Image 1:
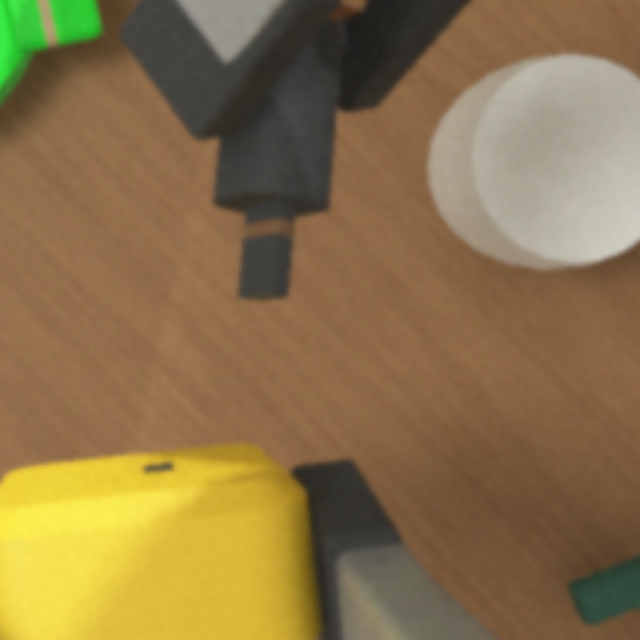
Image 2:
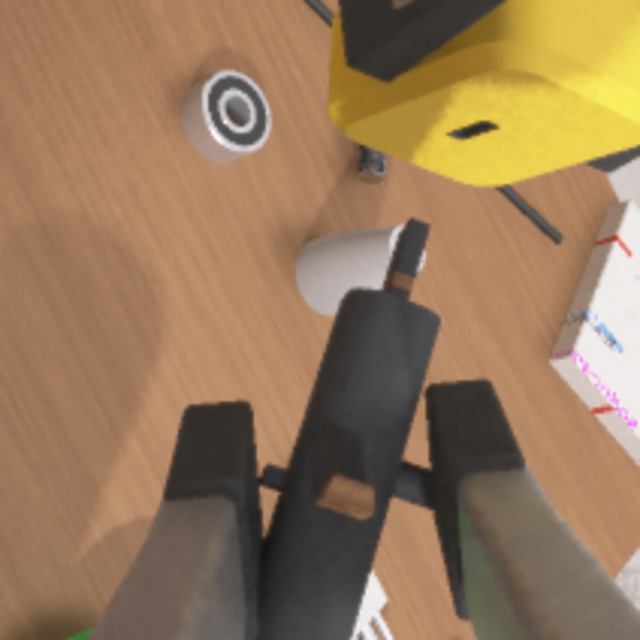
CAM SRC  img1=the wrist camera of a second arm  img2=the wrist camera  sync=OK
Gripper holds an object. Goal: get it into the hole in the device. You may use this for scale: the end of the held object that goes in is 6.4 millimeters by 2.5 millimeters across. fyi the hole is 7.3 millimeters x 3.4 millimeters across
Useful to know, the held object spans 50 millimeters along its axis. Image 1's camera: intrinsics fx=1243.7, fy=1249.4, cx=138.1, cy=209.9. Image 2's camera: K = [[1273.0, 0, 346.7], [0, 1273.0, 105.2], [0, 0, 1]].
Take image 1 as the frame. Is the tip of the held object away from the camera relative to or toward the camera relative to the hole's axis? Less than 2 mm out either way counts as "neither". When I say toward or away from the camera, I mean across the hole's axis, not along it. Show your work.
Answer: Image 1: tip at (262, 298), hole at (158, 467)
Image 2: tip at (414, 228), hole at (473, 130)
Let g be the gap along the axis, d the offset away from image 1's camera, and s the offset to the right in image 1
s ≈ 13.6 mm
In image 1 it looks 16.8 mm out along the axis: 0.99 g + 0.13 d - 0.01 s = 16.8
In image 2 it looks -6.6 mm across the axis (right is positive): -0.77 d - 0.64 s = -6.6
Solving: g = 17.5 mm, d = -2.7 mm
Answer: Toward

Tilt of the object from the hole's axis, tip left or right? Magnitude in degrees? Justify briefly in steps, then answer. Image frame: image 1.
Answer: Tip at (262, 298)
20 mm back along its center line: (277, 123)
If it were straight, that would be at (241, 118)
The difference has a component of 37.1 px right
At about 8.93 px/mm, that's 37.1 / 8.93 = 4.2 mm
Its tail end leans asin(4.2 / 20) = 12° that way, so its tip points left
Answer: Left, 12°

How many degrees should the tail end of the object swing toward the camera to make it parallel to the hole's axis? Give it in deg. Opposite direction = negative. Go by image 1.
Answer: 8

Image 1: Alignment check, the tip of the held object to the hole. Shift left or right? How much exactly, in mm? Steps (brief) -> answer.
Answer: Tip at (262, 298), hole at (158, 467)
Gap along the axis ≈ 17.4 mm
Pushed straight in, it lands at (281, 457)
Its miss has a component of 123.4 px right
Scale that way ≈ 9.06 px/mm
Offset = 123.4 / 9.06 = 13.6 mm
Answer: Left, 13.6 mm

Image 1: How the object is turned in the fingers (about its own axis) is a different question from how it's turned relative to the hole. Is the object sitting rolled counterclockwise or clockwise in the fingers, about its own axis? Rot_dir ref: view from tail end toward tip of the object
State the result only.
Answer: Clockwise

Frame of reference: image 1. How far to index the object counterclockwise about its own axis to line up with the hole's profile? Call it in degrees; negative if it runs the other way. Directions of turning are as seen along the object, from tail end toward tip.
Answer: -31
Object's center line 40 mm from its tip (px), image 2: (309, 580)
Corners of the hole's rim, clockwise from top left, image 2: (443, 133), (484, 119), (503, 127), (461, 141)
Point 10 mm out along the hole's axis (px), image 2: (472, 203)
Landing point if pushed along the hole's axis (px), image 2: (418, 91)
